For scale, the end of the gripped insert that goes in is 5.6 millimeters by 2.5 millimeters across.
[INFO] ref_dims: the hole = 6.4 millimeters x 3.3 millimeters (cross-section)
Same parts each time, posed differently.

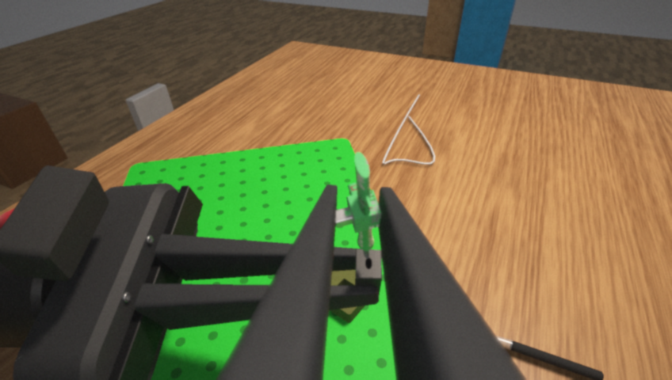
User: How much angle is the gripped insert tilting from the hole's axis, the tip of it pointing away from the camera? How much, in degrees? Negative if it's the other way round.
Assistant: 8.3
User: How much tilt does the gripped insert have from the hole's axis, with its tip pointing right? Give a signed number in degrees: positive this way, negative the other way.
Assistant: 2.3
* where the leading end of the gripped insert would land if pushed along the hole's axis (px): [365, 263]
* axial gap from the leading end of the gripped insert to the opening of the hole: 1.04 cm

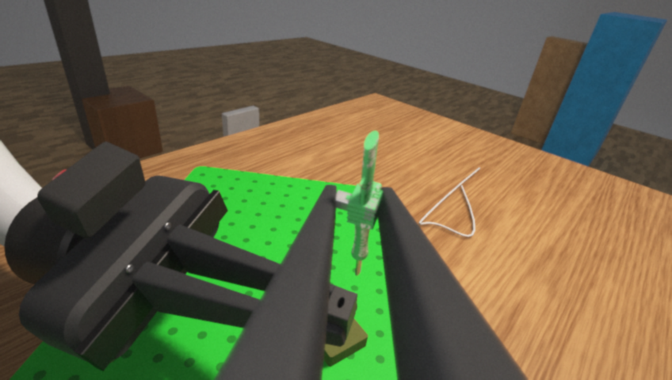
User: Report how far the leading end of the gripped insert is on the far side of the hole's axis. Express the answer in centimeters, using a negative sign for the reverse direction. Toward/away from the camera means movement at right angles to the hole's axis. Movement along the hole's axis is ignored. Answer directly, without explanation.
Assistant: 0.21
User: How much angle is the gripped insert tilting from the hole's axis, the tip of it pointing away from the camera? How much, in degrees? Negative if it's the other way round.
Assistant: 2.2
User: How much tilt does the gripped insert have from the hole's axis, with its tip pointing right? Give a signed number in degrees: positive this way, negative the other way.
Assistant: 0.0
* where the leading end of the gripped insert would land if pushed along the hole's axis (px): [355, 299]
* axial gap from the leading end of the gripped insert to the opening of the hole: 2.70 cm

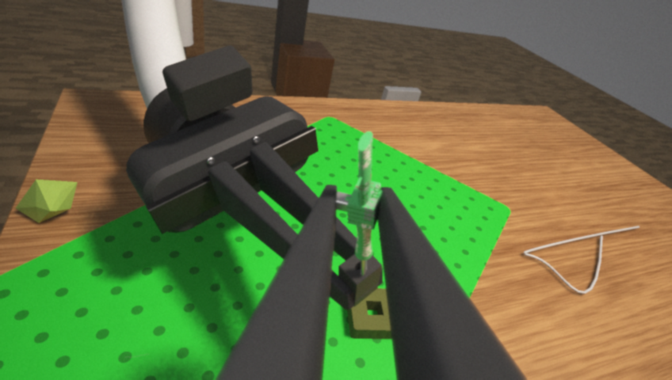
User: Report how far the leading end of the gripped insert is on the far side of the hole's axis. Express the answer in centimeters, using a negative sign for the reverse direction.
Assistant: -0.36
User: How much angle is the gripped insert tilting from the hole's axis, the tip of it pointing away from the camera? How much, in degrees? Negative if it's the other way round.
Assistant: 0.9
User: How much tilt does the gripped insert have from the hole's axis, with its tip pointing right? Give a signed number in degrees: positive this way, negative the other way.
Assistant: 3.2
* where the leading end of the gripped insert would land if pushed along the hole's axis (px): [363, 272]
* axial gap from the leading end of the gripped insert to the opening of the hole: 0.17 cm

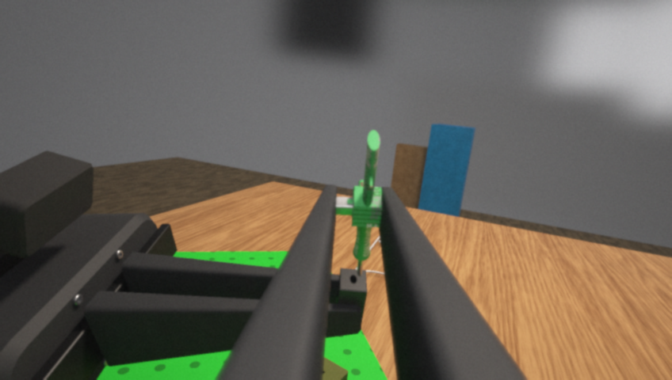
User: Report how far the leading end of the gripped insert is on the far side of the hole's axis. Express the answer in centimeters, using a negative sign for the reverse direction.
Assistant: -0.55
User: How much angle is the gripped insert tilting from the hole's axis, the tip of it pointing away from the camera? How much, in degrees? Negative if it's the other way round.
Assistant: 21.0
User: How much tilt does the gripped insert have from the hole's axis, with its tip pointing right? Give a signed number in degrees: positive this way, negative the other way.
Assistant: 1.7
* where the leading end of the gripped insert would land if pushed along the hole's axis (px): [356, 287]
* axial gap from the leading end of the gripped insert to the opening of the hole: 0.98 cm

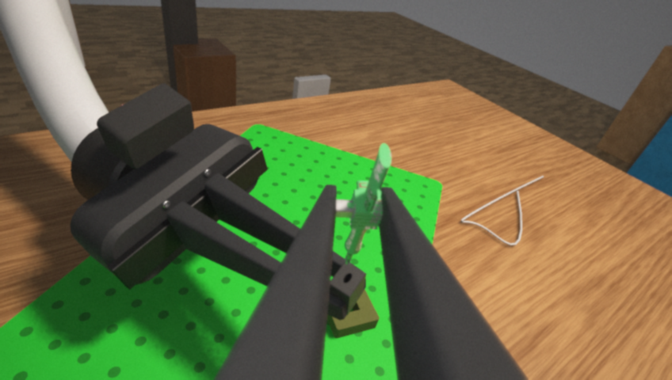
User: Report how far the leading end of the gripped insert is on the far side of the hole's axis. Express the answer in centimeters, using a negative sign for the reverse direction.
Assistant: -0.07
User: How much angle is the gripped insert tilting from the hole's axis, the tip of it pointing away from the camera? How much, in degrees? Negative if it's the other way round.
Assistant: 6.2
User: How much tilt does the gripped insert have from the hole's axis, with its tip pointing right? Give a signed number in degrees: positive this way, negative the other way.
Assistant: -5.9
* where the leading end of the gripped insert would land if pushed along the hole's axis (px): [345, 279]
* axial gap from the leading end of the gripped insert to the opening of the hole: 1.90 cm

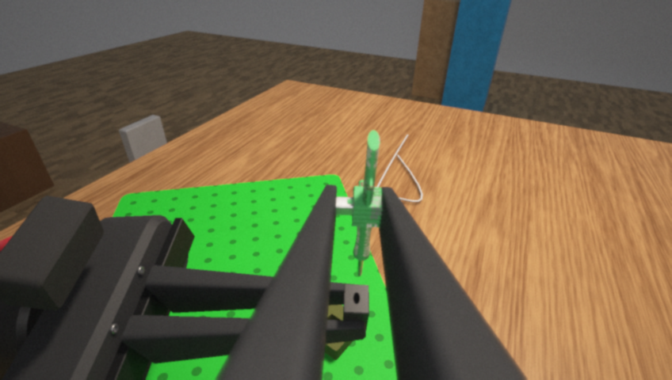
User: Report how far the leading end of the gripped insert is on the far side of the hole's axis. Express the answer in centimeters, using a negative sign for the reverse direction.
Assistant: 0.00
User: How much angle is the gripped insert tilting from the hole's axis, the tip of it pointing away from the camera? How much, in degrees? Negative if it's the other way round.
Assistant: 0.0
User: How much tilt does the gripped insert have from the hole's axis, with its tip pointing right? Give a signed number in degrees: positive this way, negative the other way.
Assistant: 0.0
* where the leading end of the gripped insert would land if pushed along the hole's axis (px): [356, 298]
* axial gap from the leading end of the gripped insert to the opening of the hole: 2.70 cm
